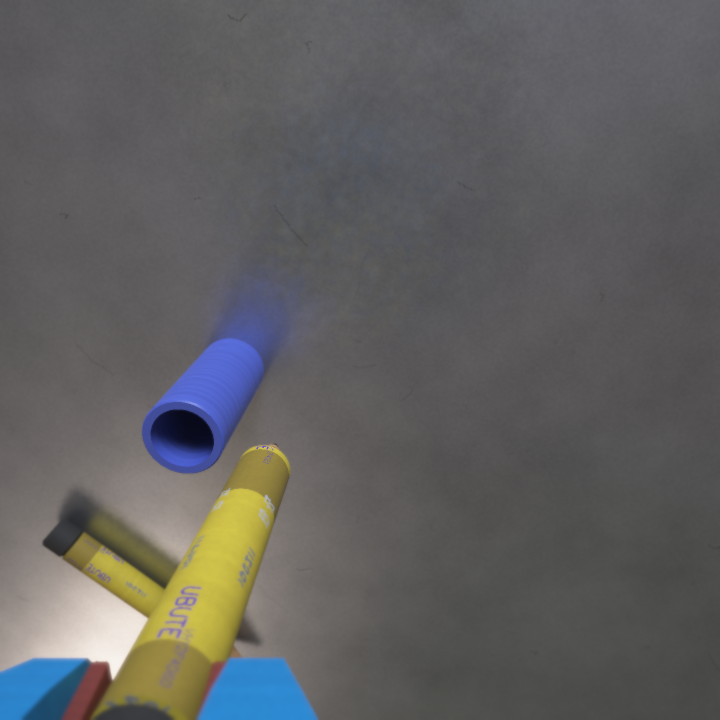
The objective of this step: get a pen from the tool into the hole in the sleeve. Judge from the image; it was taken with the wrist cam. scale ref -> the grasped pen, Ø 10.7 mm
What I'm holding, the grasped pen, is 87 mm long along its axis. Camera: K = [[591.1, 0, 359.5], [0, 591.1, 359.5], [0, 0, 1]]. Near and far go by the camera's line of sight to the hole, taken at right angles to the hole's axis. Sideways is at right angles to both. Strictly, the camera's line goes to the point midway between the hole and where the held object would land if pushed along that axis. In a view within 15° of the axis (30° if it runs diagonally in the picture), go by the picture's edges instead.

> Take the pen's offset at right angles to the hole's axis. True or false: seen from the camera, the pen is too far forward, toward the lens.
True
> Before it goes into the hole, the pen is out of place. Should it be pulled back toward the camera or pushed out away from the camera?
Pushed out
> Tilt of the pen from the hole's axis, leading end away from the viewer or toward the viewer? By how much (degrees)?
Away, 8°
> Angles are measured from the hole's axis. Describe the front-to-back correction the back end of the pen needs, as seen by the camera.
Leaning away from the camera
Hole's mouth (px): [182, 438]
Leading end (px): [275, 445]
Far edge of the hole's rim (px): [169, 462]
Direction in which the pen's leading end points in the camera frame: [0.02, -0.22, 0.98]
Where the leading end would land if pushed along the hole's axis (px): [280, 431]
